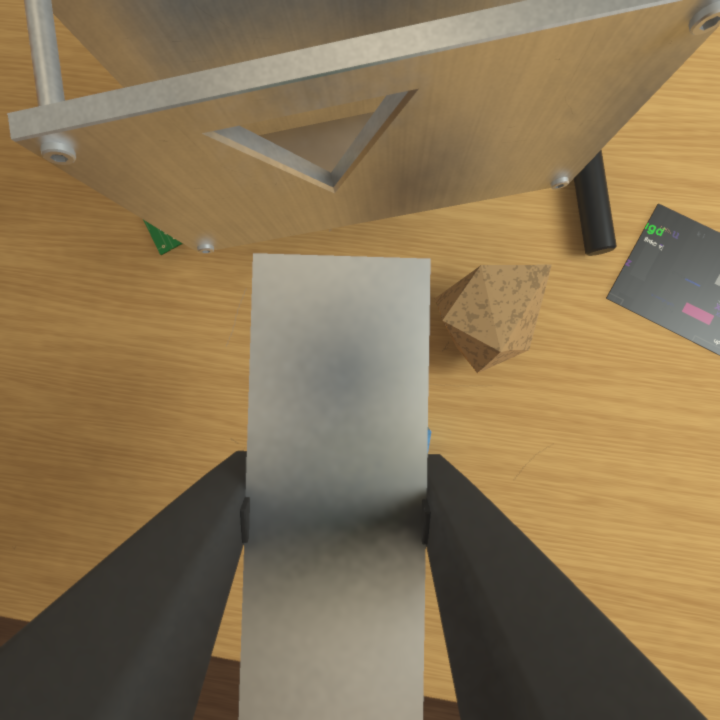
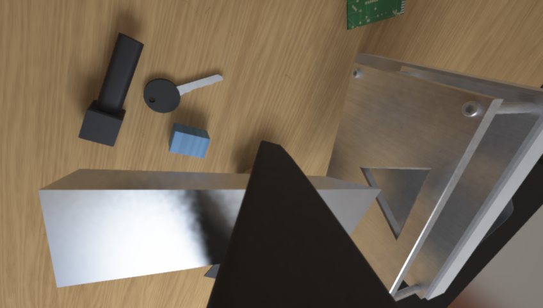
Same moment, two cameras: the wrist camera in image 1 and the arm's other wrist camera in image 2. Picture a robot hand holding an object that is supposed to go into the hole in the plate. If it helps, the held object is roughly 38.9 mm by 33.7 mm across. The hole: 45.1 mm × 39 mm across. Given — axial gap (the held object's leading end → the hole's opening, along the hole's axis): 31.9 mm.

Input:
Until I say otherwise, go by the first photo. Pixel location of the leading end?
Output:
(342, 268)

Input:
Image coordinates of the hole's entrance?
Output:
(319, 146)

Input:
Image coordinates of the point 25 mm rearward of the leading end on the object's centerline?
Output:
(340, 370)

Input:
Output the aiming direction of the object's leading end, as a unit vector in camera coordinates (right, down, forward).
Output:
[0.02, -1.00, 0.03]

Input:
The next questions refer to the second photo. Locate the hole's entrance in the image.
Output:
(392, 191)

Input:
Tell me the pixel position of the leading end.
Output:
(347, 203)

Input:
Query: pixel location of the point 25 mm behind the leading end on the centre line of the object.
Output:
(307, 204)

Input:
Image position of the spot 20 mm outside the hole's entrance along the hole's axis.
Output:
(364, 197)

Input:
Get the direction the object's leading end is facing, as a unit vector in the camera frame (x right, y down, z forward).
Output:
[0.89, 0.07, 0.46]

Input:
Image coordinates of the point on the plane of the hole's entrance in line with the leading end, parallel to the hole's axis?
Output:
(392, 194)

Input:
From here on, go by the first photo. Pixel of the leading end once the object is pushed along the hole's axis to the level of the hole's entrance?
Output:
(322, 143)

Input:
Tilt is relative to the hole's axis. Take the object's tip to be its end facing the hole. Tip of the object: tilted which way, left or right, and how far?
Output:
10° to the right

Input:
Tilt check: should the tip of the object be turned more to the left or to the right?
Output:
left

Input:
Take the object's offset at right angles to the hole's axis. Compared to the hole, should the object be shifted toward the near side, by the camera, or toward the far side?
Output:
Toward the far side, 1.0 mm.

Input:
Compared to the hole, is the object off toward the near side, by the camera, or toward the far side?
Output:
Toward the near side, 1.0 mm.

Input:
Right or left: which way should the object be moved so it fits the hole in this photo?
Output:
left

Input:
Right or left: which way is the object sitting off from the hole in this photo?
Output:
right

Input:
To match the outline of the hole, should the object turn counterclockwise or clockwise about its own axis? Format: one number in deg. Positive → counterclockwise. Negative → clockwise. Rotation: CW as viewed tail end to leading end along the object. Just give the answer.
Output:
+6

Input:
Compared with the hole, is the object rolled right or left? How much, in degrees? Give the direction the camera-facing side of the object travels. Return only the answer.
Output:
6° right
